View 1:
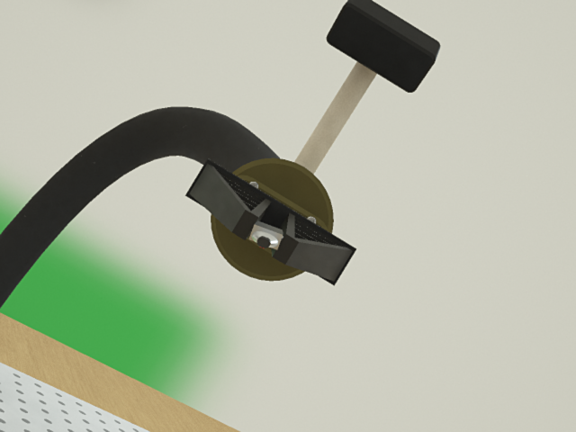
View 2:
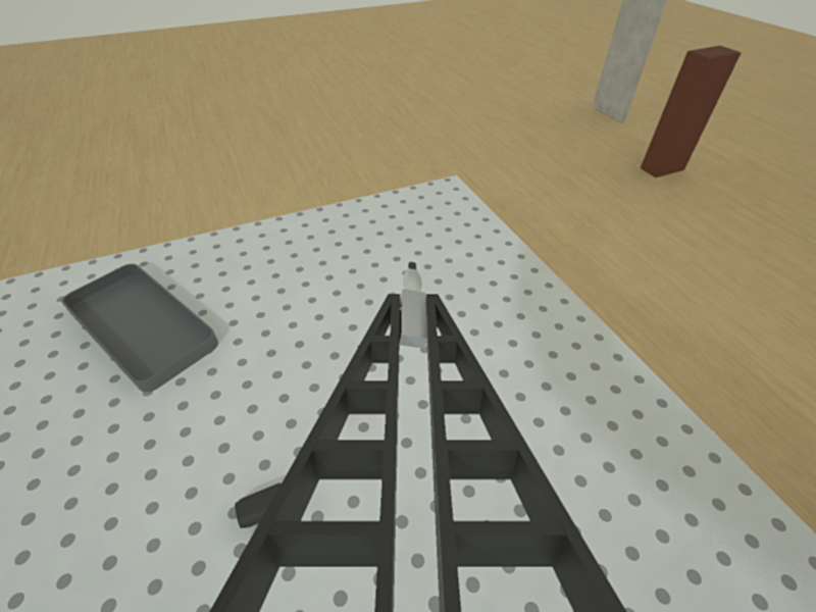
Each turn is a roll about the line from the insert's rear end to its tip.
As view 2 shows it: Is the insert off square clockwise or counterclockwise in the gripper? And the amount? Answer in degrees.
11° clockwise
